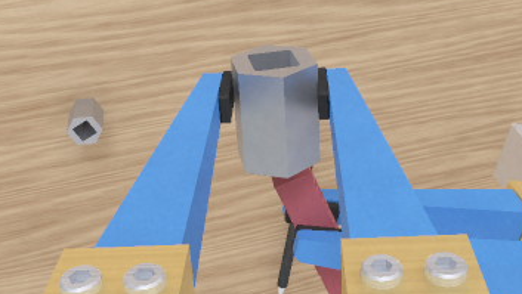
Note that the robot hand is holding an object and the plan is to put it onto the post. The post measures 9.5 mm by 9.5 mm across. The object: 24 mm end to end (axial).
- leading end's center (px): [278, 157]
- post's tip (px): [289, 170]
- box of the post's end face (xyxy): [269, 152, 310, 188]
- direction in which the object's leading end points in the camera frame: [0.04, 0.91, 0.42]
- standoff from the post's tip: 9.1 mm
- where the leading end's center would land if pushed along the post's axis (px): [292, 187]
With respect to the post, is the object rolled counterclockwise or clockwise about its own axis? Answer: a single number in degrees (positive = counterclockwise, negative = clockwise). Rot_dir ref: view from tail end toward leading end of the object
+5
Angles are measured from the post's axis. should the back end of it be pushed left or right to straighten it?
left
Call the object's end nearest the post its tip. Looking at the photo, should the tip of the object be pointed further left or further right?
It should be pointed further right.
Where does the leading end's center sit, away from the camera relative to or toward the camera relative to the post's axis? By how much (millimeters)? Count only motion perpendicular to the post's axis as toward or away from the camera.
toward, 7.5 mm
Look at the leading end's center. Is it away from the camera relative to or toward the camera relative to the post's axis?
toward
